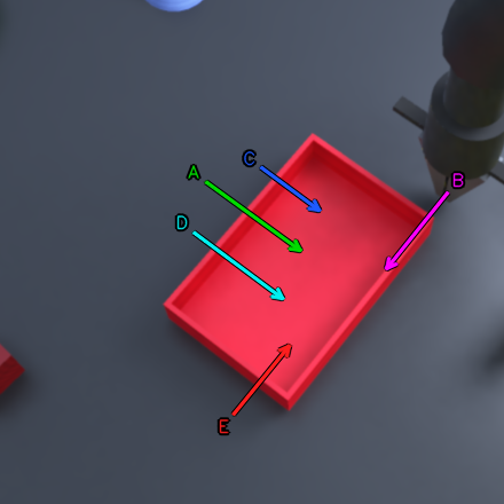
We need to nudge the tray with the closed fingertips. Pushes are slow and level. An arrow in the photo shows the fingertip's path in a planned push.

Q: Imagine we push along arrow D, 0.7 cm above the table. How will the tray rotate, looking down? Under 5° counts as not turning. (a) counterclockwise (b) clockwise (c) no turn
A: a

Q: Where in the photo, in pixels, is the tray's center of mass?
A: (301, 271)

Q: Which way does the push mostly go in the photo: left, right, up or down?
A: right
